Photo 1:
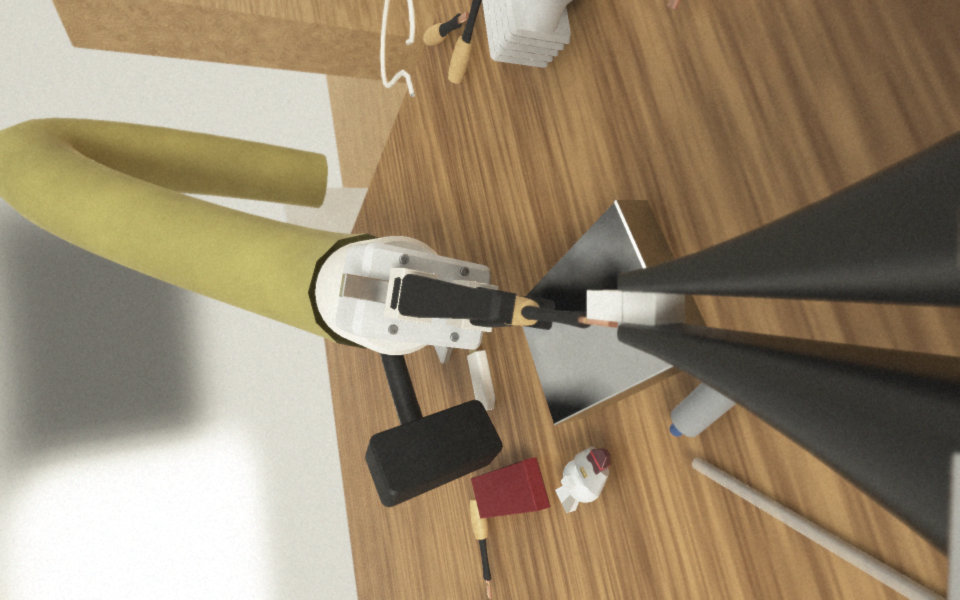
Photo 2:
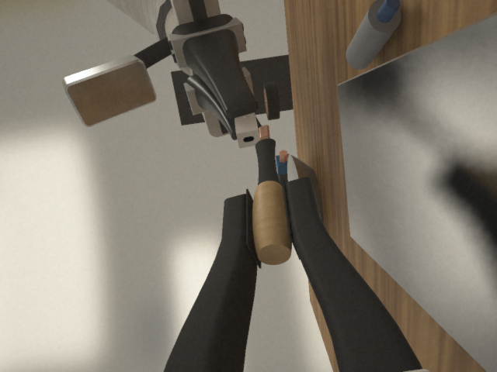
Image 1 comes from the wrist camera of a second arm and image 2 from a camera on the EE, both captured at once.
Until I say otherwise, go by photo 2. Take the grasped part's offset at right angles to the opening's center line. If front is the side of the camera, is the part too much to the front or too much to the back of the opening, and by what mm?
Too much to the front, 6.0 mm.
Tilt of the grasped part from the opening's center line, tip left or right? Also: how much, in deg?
5° right
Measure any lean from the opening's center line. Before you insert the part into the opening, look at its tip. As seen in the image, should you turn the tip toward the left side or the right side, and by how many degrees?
The left side, 5 degrees
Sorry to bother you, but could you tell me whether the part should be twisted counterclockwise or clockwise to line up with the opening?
Clockwise
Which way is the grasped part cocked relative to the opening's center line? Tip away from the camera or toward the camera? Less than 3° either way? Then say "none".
none
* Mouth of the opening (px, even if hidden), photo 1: (601, 303)
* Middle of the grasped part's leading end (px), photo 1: (613, 324)
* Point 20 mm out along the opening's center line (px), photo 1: (558, 301)
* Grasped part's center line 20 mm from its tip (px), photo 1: (567, 317)
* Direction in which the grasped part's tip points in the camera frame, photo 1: [0.50, 0.06, -0.86]
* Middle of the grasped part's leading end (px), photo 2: (263, 127)
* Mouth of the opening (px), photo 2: (248, 139)
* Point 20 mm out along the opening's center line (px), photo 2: (253, 165)
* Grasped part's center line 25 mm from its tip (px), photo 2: (266, 163)
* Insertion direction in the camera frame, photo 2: [-0.08, -0.62, 0.78]
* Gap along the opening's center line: 3.5 mm
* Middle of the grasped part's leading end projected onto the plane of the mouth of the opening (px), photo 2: (262, 123)
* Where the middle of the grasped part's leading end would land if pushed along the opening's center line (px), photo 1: (621, 325)
